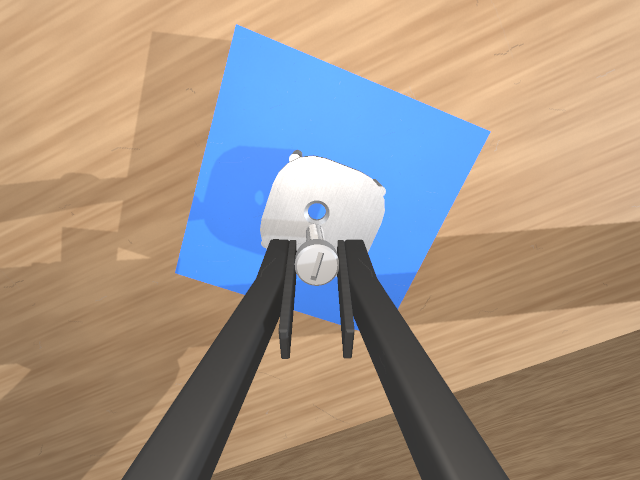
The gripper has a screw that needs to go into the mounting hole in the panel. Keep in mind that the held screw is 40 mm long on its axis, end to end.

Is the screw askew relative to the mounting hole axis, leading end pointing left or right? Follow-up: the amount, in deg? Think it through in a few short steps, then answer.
Leading end at (314, 231)
30 mm back along its center line: (316, 255)
If it were straight, that would be at (313, 258)
The difference has a component of 2.9 px right
At about 2.73 px/mm, that's 2.9 / 2.73 = 1.1 mm
Its rear end leans asin(1.1 / 30) = 2° that way, so its leading end points left
Answer: Left, 2°

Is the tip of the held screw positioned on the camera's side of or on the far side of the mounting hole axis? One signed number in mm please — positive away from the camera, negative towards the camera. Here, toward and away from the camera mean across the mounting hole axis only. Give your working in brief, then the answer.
Leading end at (314, 231), mounting hole at (316, 213)
Gap along the axis ≈ 2.0 mm
Pushed straight in, it lands at (314, 230)
Its miss has a component of 17.1 px away from the camera
Scale that way ≈ 2.08 px/mm
Offset = 17.1 / 2.08 = 8.2 mm
Answer: 8.2

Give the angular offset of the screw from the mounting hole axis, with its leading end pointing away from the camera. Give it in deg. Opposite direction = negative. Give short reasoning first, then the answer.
If it were straight, the screw would be seen about 20° from end-on
It's seen about 17° from end-on
Its rear end leans 20 - 17 = 3° towards the camera, so its leading end points away from the camera
Answer: 3

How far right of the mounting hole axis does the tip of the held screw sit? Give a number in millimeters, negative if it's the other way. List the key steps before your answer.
Leading end at (314, 231), mounting hole at (316, 213)
Gap along the axis ≈ 2.0 mm
Pushed straight in, it lands at (314, 230)
Its miss has a component of 1.5 px left
Scale that way ≈ 2.18 px/mm
Offset = 1.5 / 2.18 = 0.7 mm
Answer: -0.7
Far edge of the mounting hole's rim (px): (316, 221)
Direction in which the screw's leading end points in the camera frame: [-0.05, -0.30, 0.95]
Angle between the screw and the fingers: 17°
